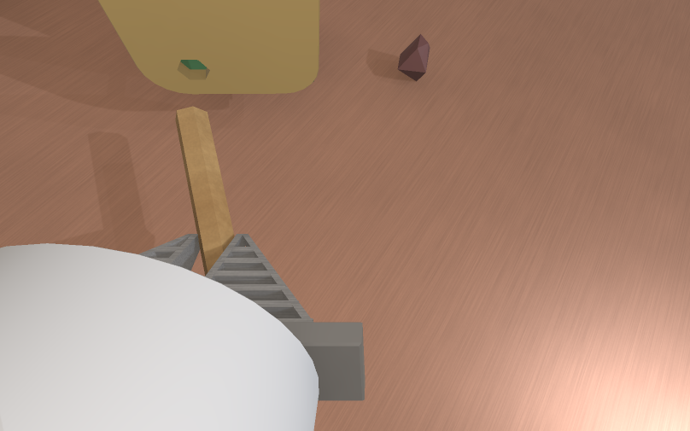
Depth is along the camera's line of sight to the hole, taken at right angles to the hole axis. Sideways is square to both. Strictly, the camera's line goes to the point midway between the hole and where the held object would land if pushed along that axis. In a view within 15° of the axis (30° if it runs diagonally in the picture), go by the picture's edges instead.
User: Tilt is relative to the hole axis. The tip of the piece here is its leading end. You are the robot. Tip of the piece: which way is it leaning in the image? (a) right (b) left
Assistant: b
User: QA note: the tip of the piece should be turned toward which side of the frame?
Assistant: Right
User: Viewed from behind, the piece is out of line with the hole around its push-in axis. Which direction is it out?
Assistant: Counterclockwise
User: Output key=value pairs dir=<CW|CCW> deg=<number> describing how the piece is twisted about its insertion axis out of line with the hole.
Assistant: dir=CCW deg=9
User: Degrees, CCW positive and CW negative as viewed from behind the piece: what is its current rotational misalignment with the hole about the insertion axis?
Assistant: 9°
